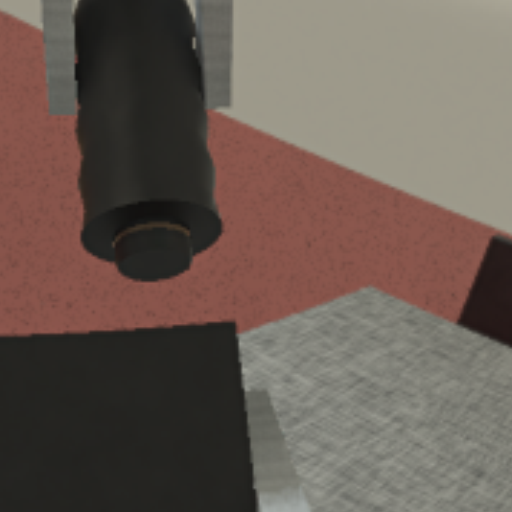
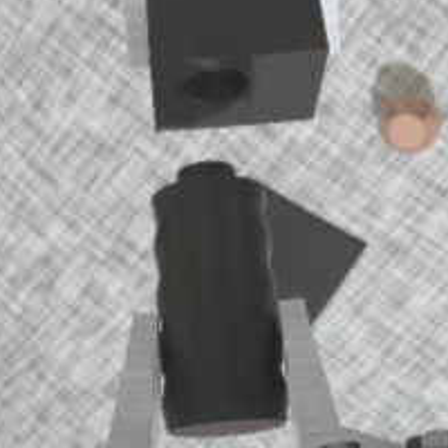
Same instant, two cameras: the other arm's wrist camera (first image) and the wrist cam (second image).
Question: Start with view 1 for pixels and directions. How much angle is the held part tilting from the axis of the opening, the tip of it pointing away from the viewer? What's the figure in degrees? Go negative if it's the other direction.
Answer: 0.5
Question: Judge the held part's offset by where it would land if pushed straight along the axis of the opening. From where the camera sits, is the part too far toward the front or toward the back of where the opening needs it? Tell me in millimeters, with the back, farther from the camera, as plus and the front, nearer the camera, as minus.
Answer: +4 mm
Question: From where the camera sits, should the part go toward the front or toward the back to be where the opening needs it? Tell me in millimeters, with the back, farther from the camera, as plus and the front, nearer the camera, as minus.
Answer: -4 mm
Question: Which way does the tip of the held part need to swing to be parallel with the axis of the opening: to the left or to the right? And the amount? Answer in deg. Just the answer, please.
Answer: 0.4° left
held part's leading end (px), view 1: (154, 265)
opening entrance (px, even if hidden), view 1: (139, 360)
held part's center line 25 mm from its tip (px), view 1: (143, 146)
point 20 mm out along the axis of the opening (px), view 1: (132, 253)
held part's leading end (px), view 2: (205, 172)
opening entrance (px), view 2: (216, 87)
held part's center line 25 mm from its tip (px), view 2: (215, 278)
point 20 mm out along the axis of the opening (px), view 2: (223, 167)
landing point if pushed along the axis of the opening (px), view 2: (199, 96)
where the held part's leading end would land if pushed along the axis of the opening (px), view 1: (162, 367)
